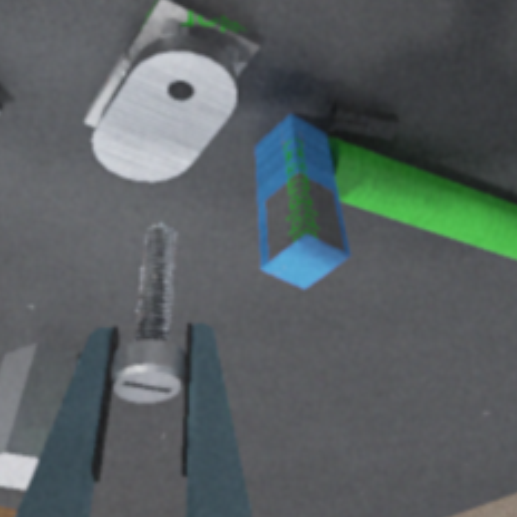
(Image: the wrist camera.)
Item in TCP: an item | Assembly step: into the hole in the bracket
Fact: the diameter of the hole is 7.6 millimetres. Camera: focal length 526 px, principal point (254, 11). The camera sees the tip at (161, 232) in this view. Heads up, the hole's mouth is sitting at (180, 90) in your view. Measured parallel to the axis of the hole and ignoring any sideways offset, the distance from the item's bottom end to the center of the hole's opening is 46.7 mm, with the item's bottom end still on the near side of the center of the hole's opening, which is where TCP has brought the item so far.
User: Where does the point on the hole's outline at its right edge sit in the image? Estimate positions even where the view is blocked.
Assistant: (194, 92)
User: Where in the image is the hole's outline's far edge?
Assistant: (179, 101)
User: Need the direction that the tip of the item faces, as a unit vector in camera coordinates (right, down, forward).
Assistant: [-0.07, -0.53, 0.84]
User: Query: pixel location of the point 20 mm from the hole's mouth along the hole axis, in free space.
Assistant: (173, 145)
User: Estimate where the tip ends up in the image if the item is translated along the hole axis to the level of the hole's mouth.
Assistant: (181, 79)
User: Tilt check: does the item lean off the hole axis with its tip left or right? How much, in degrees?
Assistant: 2° left
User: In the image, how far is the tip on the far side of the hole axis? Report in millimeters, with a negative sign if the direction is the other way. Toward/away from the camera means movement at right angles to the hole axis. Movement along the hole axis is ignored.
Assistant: -3.9
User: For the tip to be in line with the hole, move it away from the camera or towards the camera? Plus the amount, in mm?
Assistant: 3.9 mm away
